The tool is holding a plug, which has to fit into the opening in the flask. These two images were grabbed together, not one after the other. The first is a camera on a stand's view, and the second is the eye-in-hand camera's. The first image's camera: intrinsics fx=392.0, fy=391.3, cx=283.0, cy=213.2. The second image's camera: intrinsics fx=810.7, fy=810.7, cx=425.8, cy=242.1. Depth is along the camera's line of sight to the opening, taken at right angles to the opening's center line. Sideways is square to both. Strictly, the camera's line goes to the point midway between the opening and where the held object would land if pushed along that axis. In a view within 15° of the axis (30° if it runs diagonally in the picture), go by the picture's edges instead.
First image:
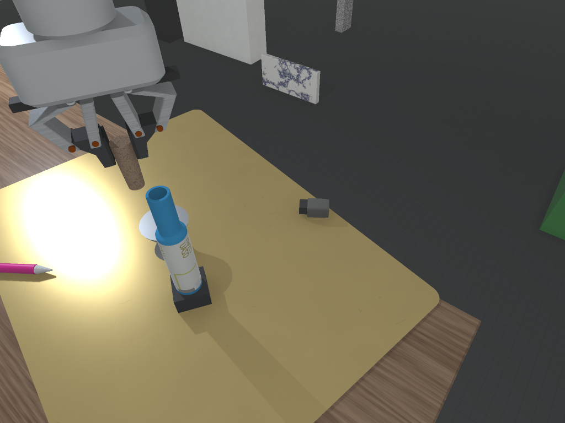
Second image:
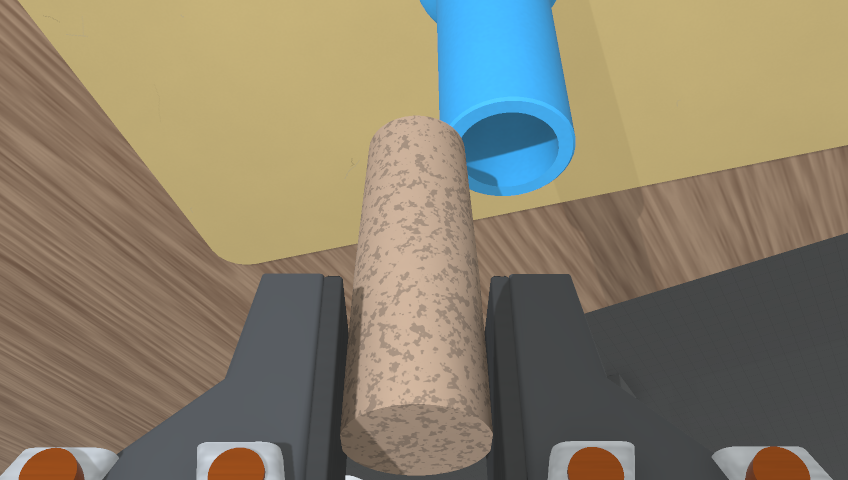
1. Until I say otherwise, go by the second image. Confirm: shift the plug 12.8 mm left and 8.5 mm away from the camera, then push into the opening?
Not yet. That move goes the wrong way. Move the plug 12.8 mm right and 8.5 mm away from the camera. Then push it straight in.
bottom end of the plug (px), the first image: (136, 185)
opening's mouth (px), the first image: (157, 193)
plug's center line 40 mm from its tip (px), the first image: (120, 144)
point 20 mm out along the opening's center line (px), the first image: (151, 174)
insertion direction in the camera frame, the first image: [0.02, 0.69, 0.72]
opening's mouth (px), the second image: (507, 151)
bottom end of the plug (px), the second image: (416, 152)
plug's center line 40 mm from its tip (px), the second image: (416, 422)
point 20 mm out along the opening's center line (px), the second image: (518, 255)
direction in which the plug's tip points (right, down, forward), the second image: [-0.01, -0.76, 0.65]
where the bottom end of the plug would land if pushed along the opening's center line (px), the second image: (416, 112)
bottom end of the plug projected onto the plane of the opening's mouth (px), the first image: (139, 192)
